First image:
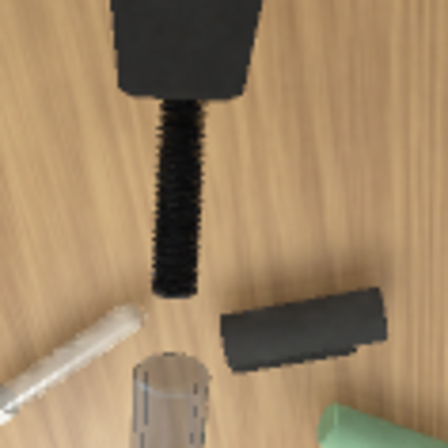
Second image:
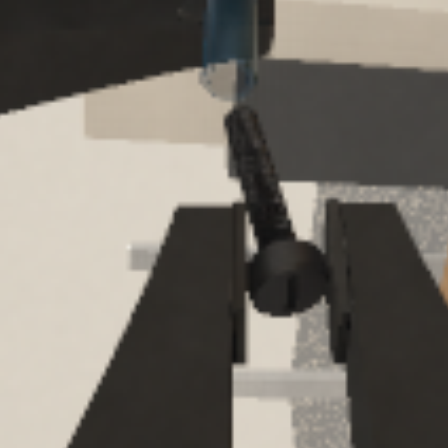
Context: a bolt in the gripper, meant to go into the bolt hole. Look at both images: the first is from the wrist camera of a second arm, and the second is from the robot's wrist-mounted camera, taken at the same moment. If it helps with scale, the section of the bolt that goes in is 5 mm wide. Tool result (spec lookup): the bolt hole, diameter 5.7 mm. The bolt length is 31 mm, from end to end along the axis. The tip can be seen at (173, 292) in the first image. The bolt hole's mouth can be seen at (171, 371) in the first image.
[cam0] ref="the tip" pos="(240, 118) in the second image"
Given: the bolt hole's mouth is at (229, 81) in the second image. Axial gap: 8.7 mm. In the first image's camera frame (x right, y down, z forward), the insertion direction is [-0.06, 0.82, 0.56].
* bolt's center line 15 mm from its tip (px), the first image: (181, 141)
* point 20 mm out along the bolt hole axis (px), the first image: (181, 193)
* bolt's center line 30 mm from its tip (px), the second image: (290, 287)
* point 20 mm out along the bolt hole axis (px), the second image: (226, 176)
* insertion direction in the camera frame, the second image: [-0.07, -0.62, 0.78]
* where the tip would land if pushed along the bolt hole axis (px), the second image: (240, 80)
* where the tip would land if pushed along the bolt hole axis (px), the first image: (170, 363)
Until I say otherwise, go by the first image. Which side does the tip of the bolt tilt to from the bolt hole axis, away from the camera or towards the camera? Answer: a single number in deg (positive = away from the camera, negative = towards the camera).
-11.4
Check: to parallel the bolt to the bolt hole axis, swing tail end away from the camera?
no
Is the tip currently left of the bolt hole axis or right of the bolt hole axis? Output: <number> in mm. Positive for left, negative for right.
0.2
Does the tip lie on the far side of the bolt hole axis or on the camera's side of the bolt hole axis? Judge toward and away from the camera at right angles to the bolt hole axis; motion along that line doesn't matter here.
far side
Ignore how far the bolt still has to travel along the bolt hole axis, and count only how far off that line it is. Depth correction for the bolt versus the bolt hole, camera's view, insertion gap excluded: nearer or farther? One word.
nearer
